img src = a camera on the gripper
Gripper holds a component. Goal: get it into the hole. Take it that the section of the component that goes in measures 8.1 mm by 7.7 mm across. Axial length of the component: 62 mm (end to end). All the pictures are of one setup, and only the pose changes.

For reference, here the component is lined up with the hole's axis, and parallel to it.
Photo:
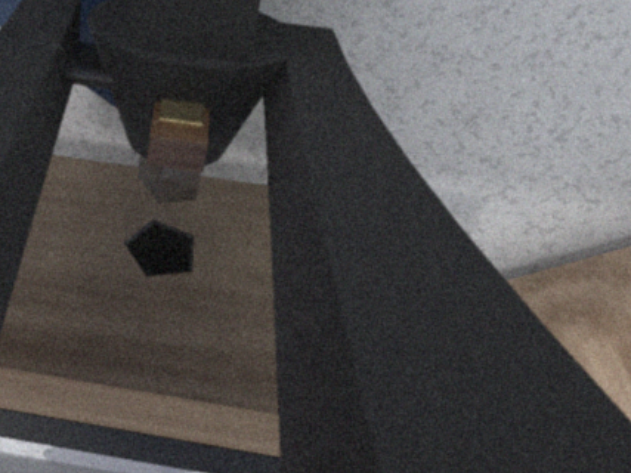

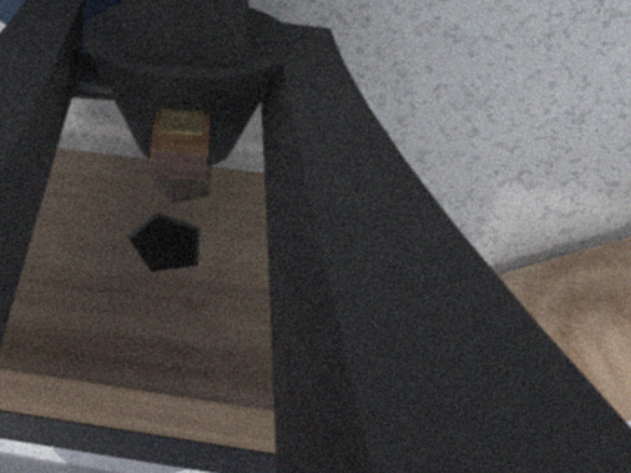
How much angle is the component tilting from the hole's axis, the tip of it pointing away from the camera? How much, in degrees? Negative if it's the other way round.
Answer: 3.6
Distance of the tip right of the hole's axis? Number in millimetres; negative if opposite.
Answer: 1.4
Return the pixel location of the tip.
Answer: [184, 180]

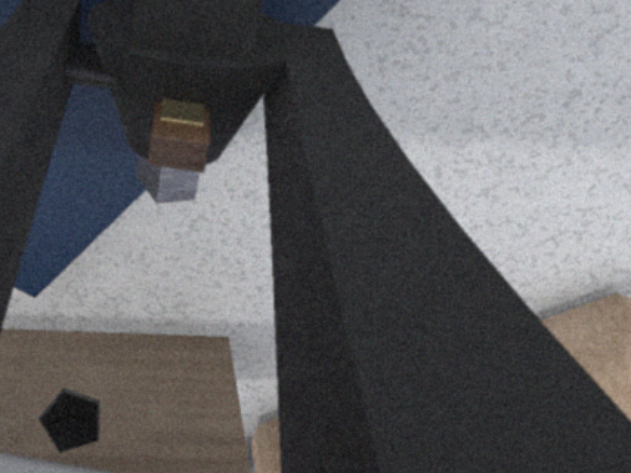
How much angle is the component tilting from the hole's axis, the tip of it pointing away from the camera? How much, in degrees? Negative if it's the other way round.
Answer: -0.1
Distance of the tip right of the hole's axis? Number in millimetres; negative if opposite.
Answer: 10.0
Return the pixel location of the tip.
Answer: [168, 183]

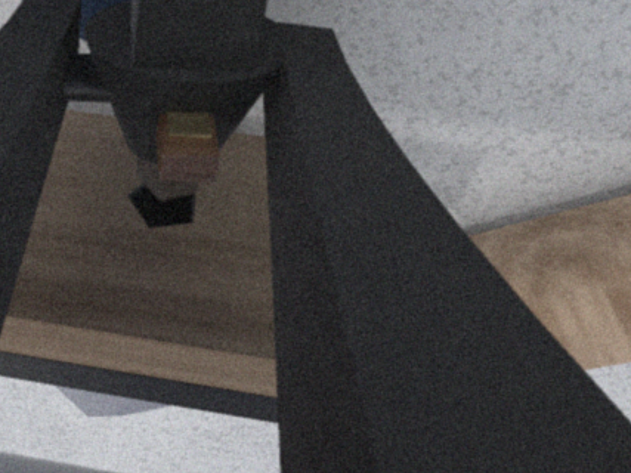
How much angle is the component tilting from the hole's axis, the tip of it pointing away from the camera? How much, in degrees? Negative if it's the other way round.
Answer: 0.7
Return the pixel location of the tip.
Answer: [168, 177]

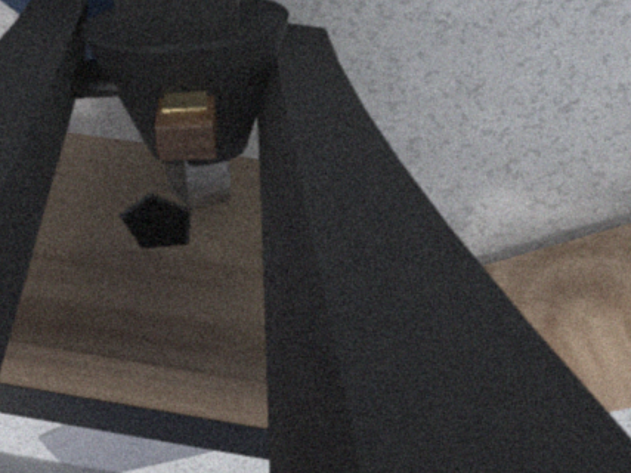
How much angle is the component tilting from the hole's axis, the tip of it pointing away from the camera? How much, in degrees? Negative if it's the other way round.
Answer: -4.5
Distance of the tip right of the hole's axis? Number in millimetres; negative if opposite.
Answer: 5.1
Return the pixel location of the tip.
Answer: [202, 189]

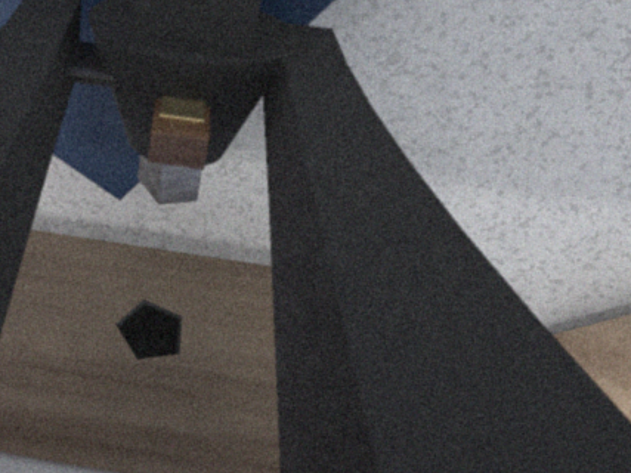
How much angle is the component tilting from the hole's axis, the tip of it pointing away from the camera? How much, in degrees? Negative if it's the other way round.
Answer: -0.1
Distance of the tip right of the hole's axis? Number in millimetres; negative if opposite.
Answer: 0.0
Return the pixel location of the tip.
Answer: [170, 184]

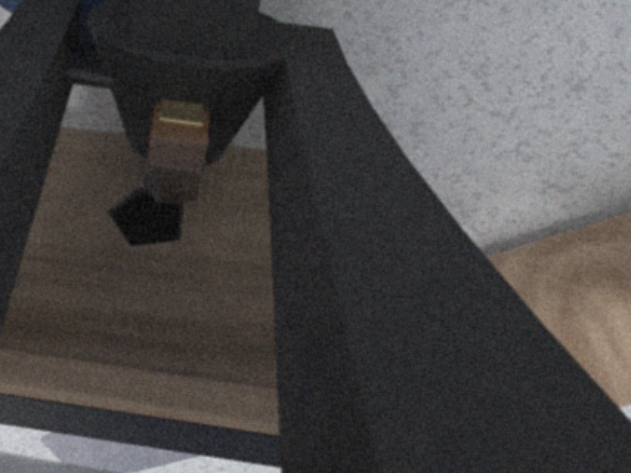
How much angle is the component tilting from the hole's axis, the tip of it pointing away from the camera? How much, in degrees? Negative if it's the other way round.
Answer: -0.8
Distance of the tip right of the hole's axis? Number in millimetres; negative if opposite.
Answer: 2.5
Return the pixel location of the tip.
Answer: [170, 183]

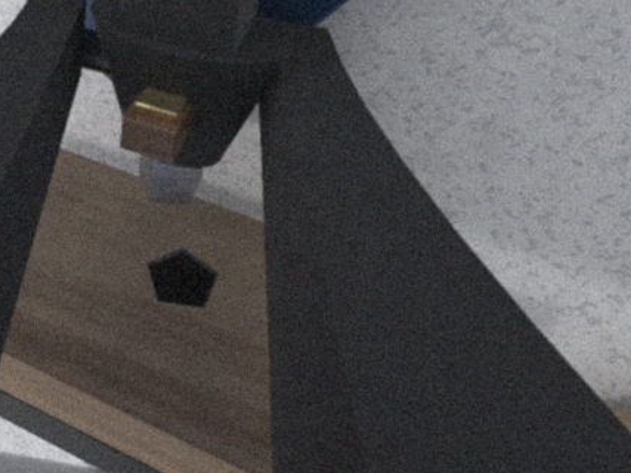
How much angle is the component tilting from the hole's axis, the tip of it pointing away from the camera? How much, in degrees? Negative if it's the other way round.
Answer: -3.1
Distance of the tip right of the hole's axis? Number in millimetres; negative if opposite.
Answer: -3.3
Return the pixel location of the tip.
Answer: [169, 185]
